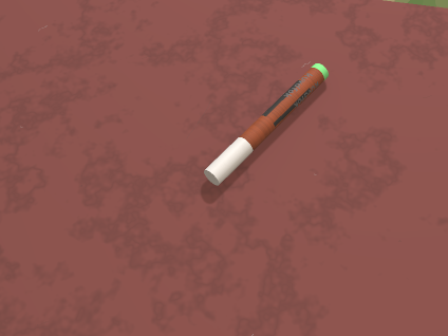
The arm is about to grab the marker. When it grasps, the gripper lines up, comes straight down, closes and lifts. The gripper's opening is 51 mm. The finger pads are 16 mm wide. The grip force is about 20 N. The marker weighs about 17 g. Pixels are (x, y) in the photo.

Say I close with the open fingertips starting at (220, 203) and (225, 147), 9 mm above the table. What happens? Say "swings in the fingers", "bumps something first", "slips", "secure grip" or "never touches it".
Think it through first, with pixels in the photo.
Way in: a finger hits the marker at (234, 144).
Answer: bumps something first
